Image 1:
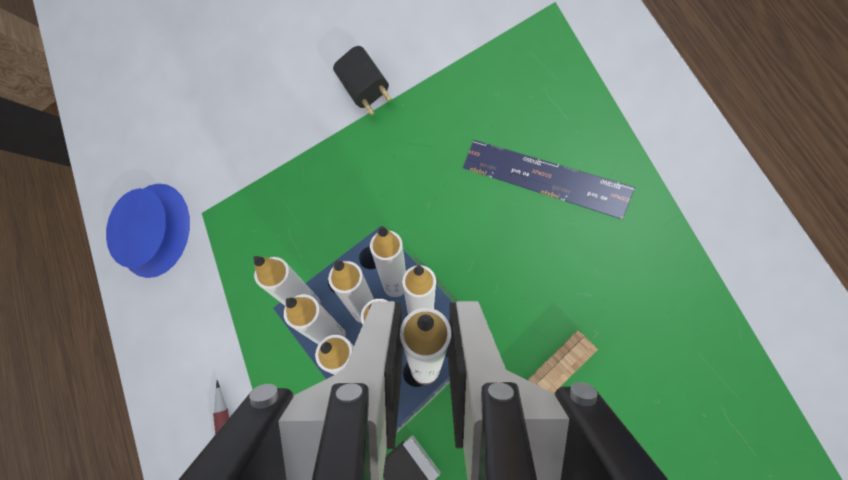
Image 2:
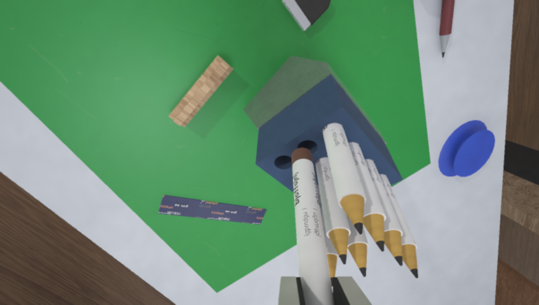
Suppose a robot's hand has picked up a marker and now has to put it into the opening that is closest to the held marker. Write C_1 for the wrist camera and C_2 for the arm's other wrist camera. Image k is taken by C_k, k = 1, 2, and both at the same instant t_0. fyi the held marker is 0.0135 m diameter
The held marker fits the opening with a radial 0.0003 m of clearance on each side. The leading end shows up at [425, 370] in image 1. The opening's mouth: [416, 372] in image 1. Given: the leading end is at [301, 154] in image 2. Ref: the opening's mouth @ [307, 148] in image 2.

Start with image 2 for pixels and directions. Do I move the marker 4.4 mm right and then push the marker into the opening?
Yes. It's already straight, so go ahead.
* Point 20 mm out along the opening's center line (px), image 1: [415, 367]
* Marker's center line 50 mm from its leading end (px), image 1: [425, 356]
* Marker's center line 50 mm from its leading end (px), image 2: [308, 218]
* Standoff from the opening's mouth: 6.1 mm
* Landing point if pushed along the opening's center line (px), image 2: [300, 148]
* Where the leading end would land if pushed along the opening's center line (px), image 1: [425, 371]
